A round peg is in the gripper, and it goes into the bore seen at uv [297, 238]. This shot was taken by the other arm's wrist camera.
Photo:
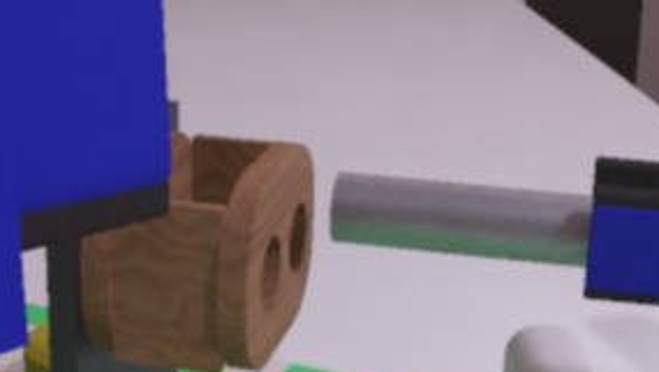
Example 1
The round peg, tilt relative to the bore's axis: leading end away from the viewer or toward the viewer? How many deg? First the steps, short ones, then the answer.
If it were straight, the round peg would be seen about 79° from end-on
It's seen about 79° from end-on
Its rear end leans 79 - 79 = 0°
Answer: 0 deg
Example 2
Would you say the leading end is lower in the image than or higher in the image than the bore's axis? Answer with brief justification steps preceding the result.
Leading end at [336, 206], bore at [297, 238]
Gap along the axis ≈ 7.8 mm
Pushed straight in, it lands at [302, 203]
Its miss has a component of 35.7 px toward the top of the picture
Scale that way ≈ 4.48 px/mm
Offset = 35.7 / 4.48 = 8.0 mm
Answer: higher
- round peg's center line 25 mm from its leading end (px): [448, 217]
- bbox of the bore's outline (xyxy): [288, 202, 306, 274]
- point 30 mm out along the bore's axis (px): [431, 252]
